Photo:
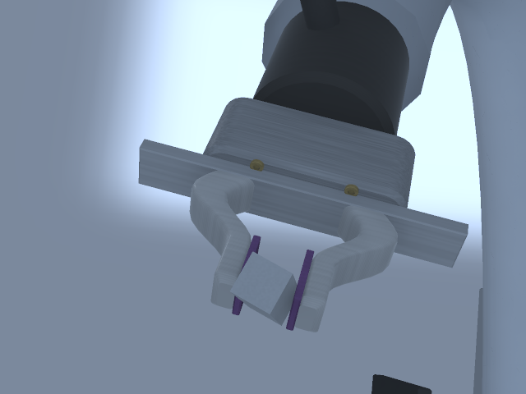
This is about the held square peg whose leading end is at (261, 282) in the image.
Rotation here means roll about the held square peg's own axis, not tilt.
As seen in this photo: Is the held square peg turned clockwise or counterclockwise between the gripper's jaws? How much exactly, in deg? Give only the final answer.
clockwise, 14.1°
